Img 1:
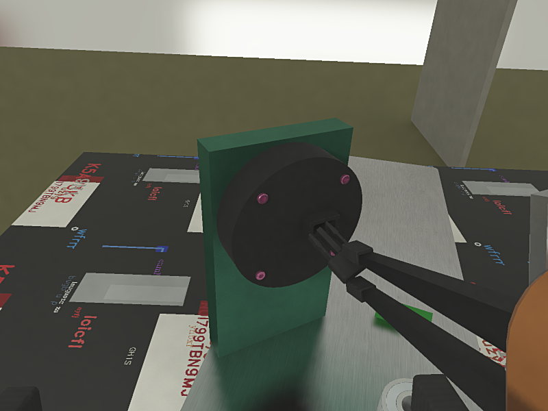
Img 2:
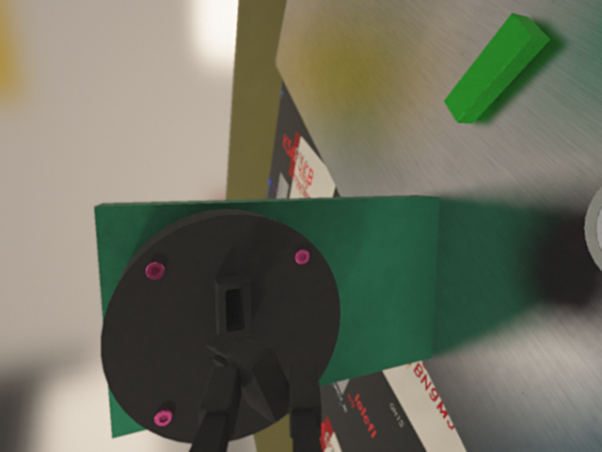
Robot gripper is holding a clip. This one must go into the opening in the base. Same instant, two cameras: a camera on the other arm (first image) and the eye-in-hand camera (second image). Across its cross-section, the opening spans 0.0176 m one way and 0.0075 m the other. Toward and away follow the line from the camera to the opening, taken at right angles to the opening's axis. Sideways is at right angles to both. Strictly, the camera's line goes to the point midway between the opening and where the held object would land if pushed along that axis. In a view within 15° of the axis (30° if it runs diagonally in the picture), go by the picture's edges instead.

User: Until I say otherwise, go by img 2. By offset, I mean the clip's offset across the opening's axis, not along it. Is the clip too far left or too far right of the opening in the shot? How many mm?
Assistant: Left, 11 mm
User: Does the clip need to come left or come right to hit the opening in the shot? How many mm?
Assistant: Right, 11 mm
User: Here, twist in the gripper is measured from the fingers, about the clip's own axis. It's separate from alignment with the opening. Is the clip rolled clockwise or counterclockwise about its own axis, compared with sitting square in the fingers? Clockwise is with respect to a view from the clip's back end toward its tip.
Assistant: counterclockwise
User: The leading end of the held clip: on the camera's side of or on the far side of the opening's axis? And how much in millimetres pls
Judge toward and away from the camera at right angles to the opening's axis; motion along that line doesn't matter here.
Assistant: far side, 10 mm
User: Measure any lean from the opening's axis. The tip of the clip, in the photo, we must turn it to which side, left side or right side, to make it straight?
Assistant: right
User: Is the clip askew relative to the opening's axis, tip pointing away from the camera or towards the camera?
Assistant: away
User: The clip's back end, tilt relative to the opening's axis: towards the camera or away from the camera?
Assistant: towards
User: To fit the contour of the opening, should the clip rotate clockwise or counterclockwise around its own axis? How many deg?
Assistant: clockwise, 20 degrees
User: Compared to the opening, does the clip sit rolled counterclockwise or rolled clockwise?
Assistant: counterclockwise
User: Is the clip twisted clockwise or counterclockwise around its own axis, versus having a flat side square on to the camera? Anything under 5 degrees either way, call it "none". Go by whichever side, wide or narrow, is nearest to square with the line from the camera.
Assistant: clockwise
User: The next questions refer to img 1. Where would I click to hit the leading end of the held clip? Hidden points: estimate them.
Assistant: (317, 230)
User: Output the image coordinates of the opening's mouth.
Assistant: (324, 226)
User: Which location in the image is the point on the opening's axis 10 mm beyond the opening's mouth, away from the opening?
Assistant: (333, 234)
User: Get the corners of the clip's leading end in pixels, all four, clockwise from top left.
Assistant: (308, 234), (327, 221), (327, 226), (308, 239)
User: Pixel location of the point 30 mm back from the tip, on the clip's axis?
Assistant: (350, 264)
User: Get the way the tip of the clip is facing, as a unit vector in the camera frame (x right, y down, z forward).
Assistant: [-0.59, -0.65, 0.48]
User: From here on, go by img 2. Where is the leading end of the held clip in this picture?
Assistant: (221, 355)
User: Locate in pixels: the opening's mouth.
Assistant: (235, 310)
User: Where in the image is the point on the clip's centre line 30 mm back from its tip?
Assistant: (262, 379)
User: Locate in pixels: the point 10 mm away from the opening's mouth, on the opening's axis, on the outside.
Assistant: (240, 319)
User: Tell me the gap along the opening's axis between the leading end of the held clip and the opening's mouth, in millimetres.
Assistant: 10 mm
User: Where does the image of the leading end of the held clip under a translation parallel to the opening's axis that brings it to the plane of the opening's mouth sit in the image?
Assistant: (217, 343)
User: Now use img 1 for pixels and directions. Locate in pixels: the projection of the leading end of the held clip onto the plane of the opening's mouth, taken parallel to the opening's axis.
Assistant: (309, 222)
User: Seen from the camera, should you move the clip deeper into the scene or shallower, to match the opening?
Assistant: Deeper
